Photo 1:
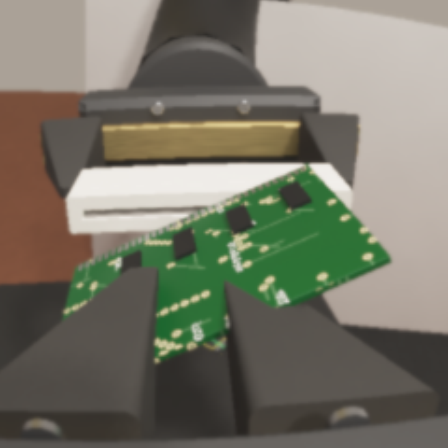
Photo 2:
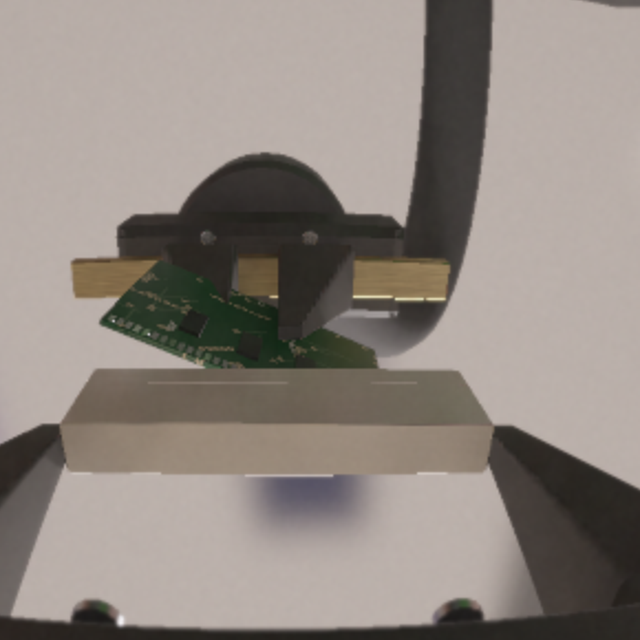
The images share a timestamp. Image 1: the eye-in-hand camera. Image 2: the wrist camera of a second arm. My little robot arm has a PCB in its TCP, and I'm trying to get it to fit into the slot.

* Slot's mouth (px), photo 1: (211, 210)
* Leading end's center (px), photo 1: (189, 217)
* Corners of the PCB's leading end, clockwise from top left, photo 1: (79, 264), (303, 165), (305, 170), (82, 269)
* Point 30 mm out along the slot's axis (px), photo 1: (218, 263)
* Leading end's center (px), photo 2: (249, 382)
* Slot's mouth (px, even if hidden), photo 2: (276, 391)
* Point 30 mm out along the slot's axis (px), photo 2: (277, 340)
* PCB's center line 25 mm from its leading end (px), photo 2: (259, 340)
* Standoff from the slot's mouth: 1.9 mm
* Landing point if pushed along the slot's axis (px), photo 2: (248, 386)
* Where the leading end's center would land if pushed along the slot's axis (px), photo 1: (189, 214)
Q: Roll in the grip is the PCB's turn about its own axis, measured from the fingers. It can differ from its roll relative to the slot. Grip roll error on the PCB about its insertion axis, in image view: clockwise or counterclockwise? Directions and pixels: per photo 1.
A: counterclockwise
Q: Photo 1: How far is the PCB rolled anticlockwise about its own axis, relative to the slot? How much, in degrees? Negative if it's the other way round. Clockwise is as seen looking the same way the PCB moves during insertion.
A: 23
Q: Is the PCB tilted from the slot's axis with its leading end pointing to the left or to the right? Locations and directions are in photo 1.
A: Left
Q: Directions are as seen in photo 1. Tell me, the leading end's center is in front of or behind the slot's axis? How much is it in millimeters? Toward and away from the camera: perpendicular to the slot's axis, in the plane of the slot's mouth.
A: Behind, 0.7 mm
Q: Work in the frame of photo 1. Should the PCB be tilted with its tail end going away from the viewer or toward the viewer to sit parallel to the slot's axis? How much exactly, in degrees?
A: 0°
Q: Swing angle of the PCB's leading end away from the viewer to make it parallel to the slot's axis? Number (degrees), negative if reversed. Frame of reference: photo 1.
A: 0
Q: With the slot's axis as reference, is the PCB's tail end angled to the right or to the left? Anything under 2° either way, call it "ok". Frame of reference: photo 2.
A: Right
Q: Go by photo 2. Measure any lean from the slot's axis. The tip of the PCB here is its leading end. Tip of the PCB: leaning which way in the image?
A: Left
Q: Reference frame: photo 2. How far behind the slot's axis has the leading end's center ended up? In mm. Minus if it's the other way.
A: -0.8
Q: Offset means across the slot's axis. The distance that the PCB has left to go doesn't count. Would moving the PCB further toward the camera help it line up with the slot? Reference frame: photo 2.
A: No
